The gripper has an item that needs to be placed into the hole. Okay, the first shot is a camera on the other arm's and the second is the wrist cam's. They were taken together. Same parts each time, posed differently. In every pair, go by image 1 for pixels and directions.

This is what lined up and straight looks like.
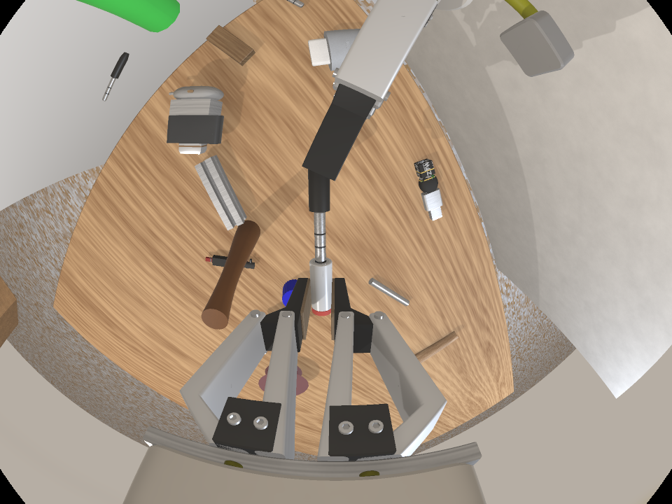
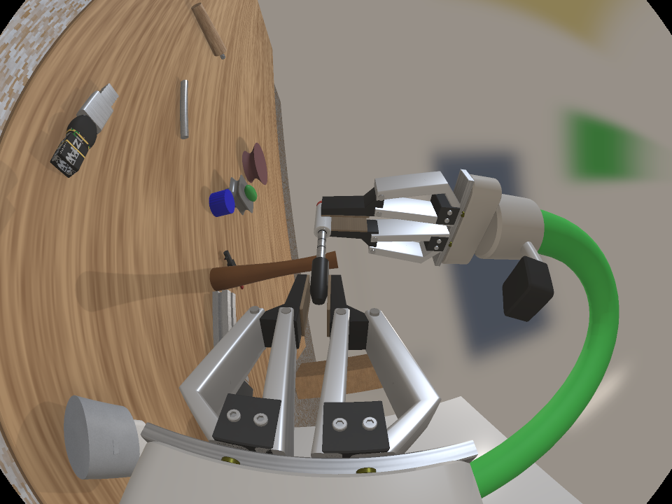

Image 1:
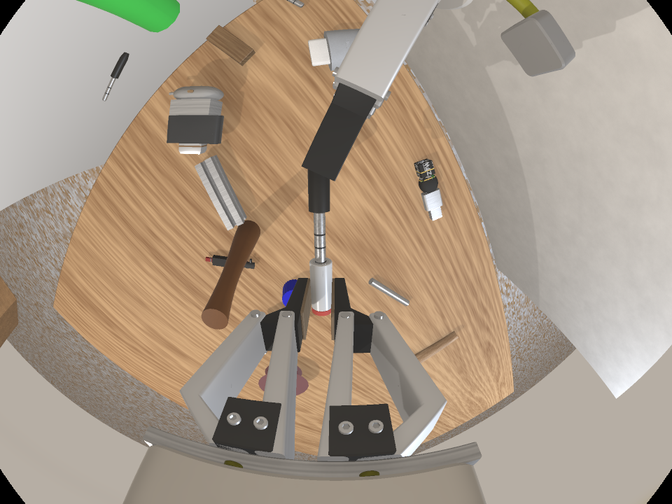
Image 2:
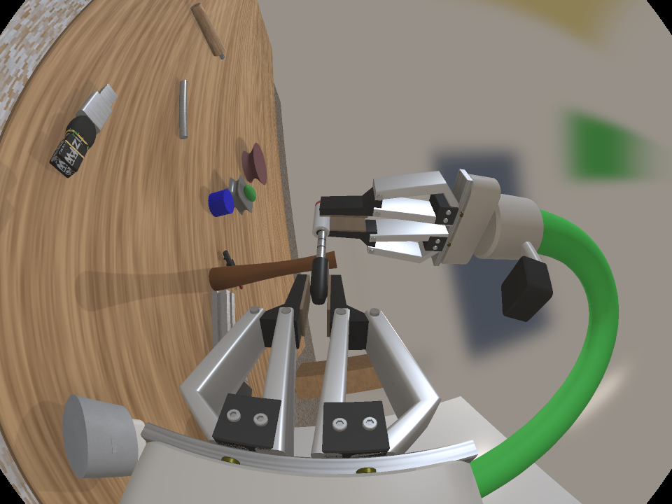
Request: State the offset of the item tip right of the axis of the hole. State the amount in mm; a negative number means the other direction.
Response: 0
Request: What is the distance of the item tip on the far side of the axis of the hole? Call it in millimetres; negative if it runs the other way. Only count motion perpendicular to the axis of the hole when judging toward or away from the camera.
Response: -1
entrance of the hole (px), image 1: (320, 261)

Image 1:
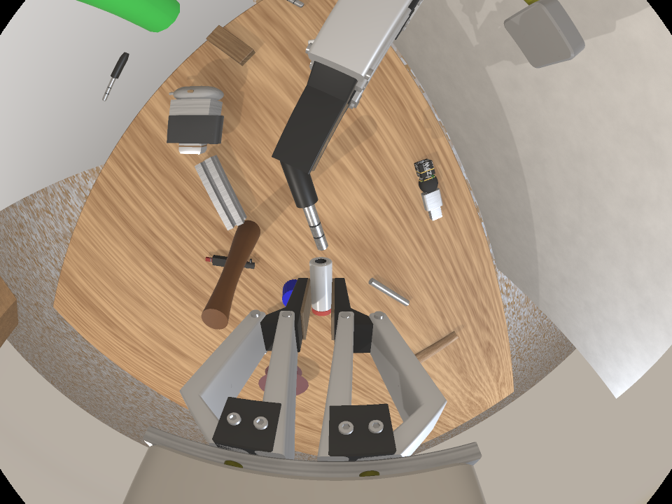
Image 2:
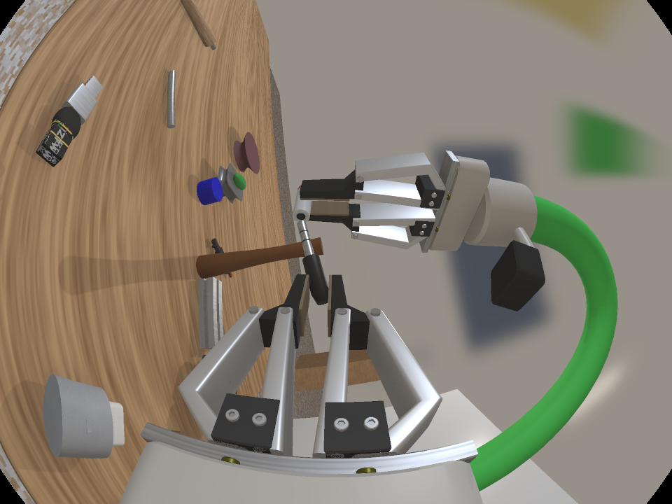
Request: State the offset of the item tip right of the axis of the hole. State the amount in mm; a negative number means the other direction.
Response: 2
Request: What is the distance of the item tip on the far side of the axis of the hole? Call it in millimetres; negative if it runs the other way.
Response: -1
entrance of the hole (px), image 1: (320, 261)
